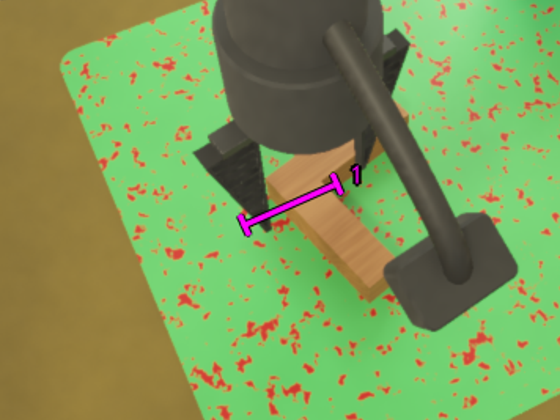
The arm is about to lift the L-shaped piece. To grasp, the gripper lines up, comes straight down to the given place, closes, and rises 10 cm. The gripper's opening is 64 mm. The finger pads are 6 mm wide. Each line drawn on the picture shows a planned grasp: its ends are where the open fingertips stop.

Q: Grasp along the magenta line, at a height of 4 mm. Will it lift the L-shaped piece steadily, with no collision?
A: No
